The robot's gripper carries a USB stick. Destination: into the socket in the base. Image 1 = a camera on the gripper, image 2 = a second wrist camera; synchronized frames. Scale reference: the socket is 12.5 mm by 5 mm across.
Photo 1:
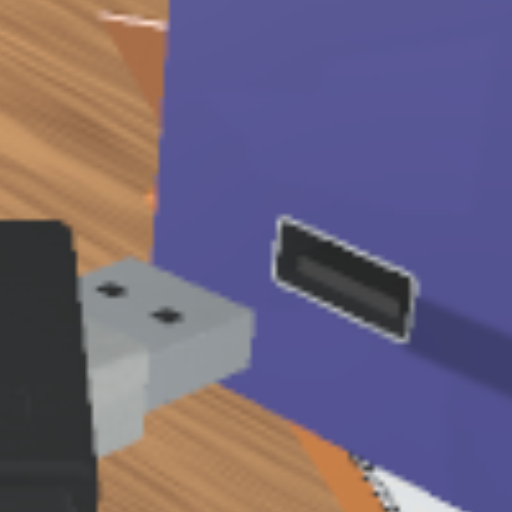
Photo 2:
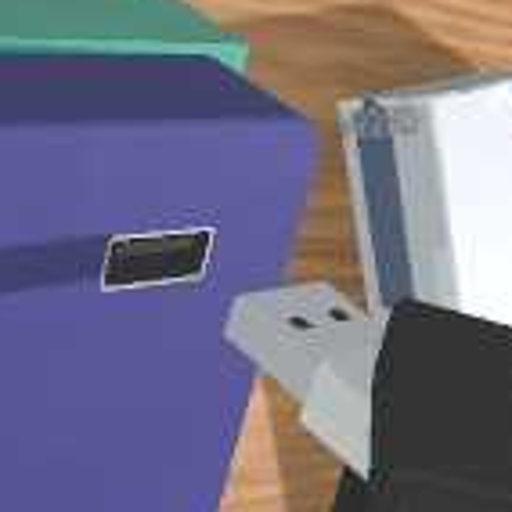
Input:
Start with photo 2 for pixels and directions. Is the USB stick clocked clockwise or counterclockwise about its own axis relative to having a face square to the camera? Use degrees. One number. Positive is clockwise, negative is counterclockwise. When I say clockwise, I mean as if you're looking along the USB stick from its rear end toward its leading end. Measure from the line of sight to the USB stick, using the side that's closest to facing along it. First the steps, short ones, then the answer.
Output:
Across its leading end, its midline runs from (267, 325) to (280, 286)
Square to the camera, that would run from (259, 324) to (288, 288)
So it's rolled about 35° counterclockwise
Answer: -35
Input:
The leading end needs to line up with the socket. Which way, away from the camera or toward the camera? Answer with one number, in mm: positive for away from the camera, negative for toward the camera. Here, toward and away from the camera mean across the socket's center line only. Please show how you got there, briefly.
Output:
Photo 2: leading end at (274, 306), socket at (158, 258)
Photo 1: leading end at (190, 310), socket at (342, 278)
Let g be the gap along the axis, d the offset away from photo 2's camera, and s the offset downward in photo 2
s ≈ -3.0 mm
In photo 2 it looks 11.2 mm out along the axis: 0.77 g + 0.64 d + 0.01 s = 11.2
In photo 1 it looks -2.8 mm across the axis (down is positive): -0.96 d - 0.29 s = -2.8
Solving: g = 11.4 mm, d = 3.8 mm
Answer: -3.8
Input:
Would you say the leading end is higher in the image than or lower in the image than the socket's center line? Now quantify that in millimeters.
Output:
Higher, 3.0 mm
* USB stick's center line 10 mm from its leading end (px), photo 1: (94, 349)
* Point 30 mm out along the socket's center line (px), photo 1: (54, 420)
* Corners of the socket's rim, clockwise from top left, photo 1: (281, 218), (414, 279), (404, 340), (275, 278)
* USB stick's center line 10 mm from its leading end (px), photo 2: (343, 364)
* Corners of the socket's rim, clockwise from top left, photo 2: (111, 240), (211, 230), (200, 274), (101, 287)
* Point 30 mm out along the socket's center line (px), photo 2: (373, 419)
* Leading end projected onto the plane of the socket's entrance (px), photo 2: (196, 249)
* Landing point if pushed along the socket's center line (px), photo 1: (292, 262)
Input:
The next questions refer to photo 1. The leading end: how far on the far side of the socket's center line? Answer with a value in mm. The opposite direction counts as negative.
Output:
3.9
